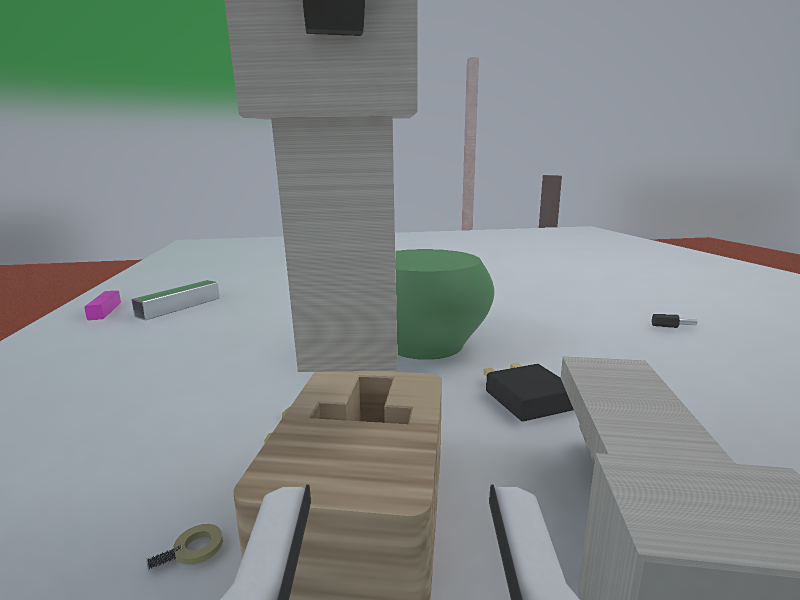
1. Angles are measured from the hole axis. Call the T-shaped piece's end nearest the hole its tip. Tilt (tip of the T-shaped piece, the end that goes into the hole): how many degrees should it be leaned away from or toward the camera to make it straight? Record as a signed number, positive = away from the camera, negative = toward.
-4°
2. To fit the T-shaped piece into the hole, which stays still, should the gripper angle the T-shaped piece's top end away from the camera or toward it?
Angle the top end 4 degrees away from the camera.
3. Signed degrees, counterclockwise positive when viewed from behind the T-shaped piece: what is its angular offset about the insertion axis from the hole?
+7
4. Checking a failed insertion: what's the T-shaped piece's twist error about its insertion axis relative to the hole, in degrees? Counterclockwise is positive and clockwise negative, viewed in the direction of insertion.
7°
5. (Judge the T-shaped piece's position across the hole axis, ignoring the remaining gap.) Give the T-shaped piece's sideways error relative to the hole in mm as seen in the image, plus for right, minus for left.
-7 mm
